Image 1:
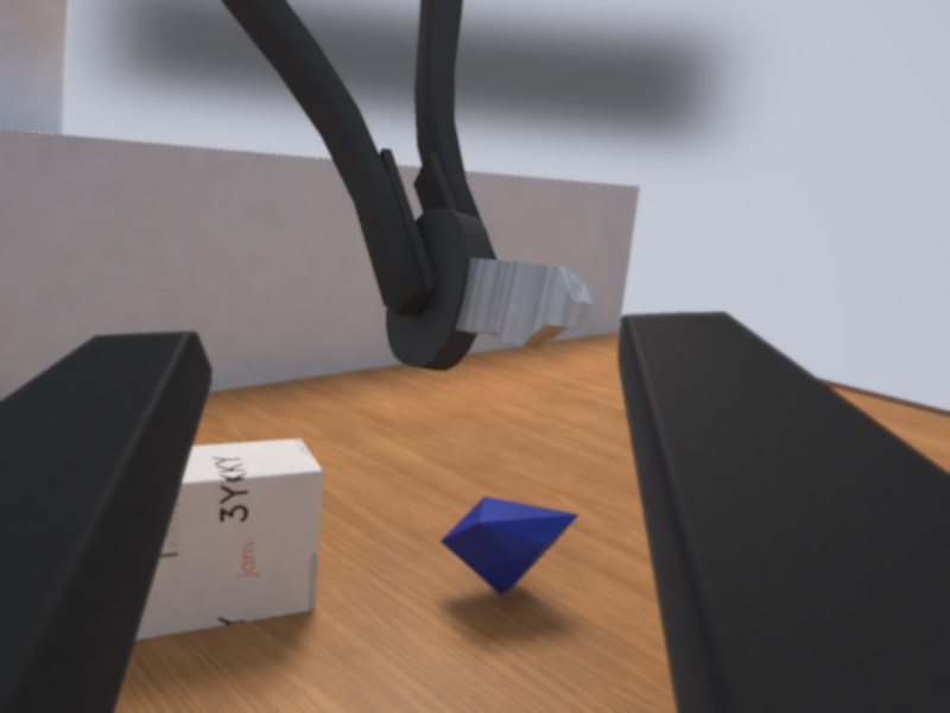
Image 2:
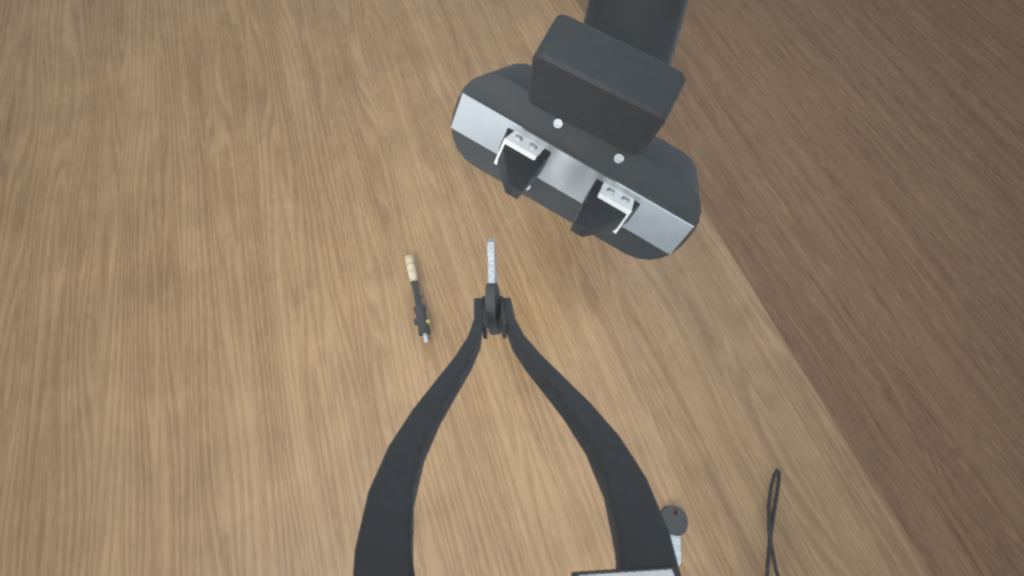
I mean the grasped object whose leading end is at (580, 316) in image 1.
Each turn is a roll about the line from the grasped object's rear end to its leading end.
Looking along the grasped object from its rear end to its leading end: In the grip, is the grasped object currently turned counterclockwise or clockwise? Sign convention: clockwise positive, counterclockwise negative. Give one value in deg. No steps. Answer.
-10.8
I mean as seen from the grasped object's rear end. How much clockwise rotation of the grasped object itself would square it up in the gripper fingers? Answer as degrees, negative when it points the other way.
10.8
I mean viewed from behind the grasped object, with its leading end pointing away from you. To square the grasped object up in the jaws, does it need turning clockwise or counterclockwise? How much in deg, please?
Clockwise, 10.8 degrees
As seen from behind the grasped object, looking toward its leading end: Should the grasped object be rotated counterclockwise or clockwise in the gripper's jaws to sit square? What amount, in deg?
Clockwise, 10.8 degrees
